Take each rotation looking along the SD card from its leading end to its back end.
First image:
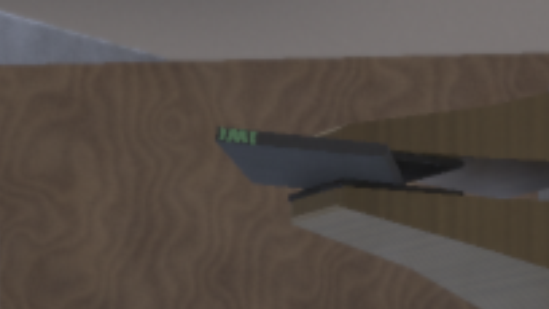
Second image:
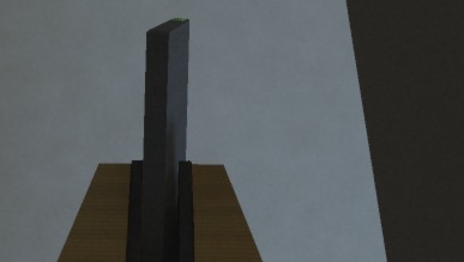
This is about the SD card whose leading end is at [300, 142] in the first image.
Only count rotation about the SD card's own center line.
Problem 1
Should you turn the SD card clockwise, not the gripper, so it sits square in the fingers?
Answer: no
